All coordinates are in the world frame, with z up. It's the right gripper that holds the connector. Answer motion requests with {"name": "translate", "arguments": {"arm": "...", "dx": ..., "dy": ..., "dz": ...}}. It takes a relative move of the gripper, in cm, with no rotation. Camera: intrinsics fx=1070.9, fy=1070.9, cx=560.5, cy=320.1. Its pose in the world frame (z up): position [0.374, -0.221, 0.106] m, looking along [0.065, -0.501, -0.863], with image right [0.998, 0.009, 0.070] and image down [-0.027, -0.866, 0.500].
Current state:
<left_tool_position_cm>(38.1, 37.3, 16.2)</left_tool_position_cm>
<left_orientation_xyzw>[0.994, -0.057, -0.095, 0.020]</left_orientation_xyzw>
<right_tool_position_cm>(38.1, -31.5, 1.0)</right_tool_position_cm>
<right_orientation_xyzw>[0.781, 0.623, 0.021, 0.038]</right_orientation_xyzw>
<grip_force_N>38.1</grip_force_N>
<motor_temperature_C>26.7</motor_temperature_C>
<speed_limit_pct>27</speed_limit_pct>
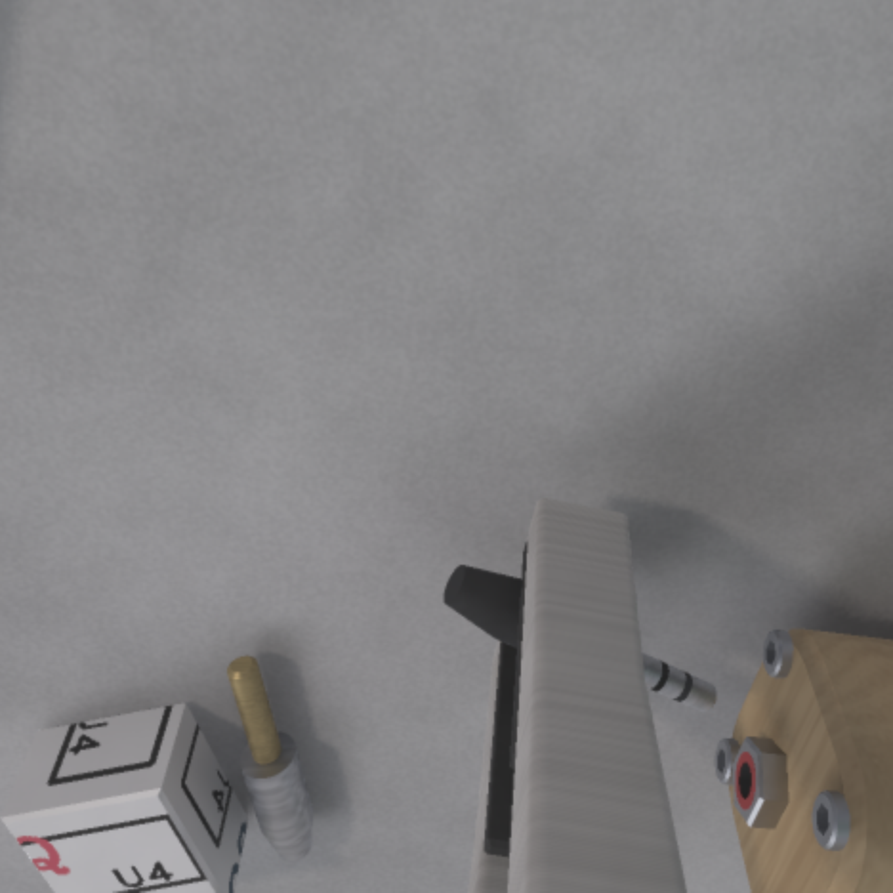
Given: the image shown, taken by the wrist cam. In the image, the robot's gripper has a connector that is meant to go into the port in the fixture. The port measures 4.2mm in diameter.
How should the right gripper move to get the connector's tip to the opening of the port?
{"name": "translate", "arguments": {"arm": "right", "dx": 0.4, "dy": -0.8, "dz": 0.5}}
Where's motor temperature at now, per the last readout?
26.7 C
